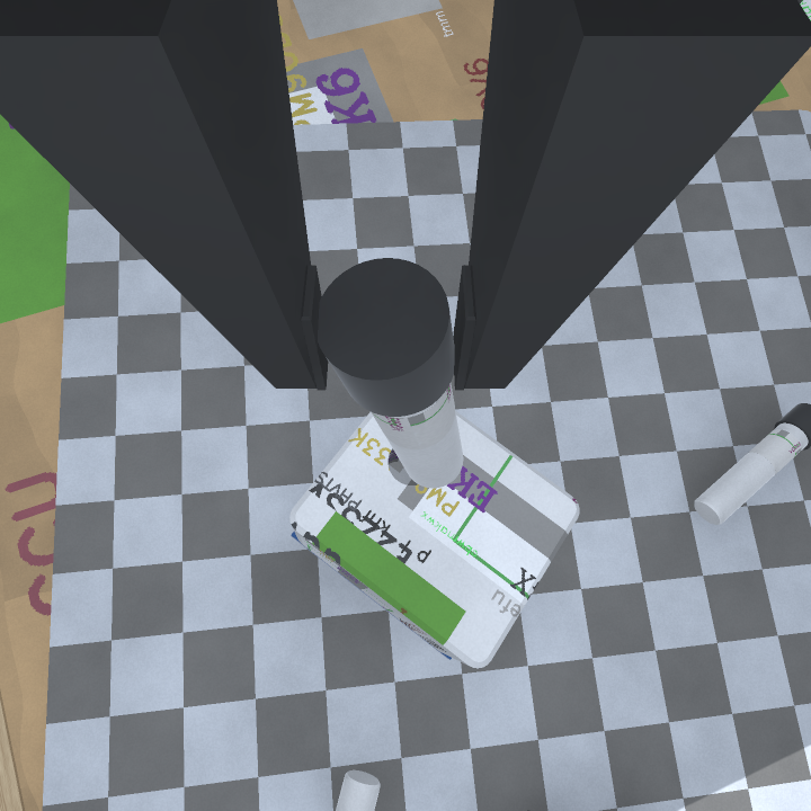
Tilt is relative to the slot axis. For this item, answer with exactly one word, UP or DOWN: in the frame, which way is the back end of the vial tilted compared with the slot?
UP

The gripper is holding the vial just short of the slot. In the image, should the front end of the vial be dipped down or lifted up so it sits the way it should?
up

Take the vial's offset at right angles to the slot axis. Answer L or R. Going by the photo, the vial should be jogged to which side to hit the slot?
R

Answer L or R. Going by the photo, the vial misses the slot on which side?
L

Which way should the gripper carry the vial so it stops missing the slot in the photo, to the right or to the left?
It should carry it to the right.

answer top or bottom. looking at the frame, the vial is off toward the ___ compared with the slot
bottom

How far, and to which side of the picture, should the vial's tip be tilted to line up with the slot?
15° to the left

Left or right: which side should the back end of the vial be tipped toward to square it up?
Right
